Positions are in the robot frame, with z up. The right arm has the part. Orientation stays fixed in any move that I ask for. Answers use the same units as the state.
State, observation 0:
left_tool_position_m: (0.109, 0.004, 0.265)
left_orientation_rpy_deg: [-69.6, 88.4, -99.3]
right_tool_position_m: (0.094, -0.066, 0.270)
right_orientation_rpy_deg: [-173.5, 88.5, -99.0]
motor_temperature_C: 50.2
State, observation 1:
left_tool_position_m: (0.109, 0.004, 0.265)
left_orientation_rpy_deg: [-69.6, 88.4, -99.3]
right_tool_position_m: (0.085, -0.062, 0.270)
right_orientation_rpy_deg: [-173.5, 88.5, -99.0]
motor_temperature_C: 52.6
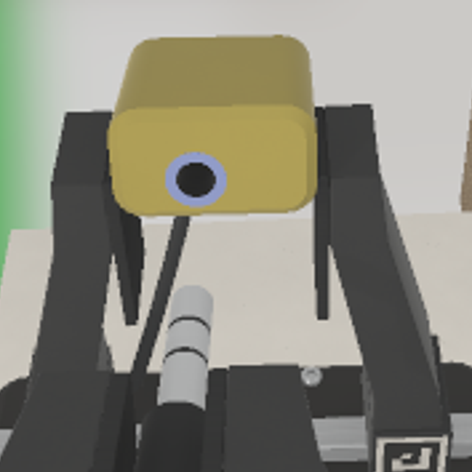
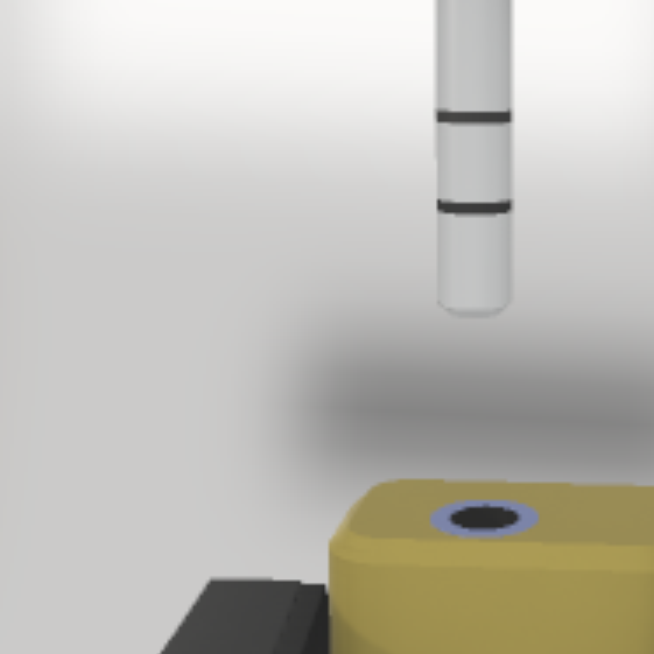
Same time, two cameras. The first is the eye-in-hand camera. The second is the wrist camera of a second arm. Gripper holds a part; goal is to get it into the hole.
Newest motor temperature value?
52.6 C

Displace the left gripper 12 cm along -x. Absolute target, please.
(-0.011, 0.004, 0.265)
